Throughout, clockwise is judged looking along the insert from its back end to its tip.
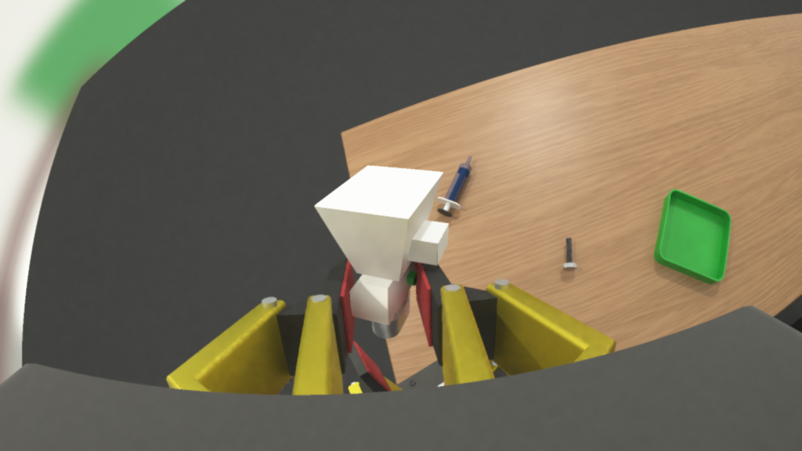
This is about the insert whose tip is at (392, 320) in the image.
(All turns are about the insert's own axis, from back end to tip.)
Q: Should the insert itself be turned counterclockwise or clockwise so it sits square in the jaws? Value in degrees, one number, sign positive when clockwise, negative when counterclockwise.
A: -25.1

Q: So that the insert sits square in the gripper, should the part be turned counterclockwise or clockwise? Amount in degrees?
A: counterclockwise, 25.1°
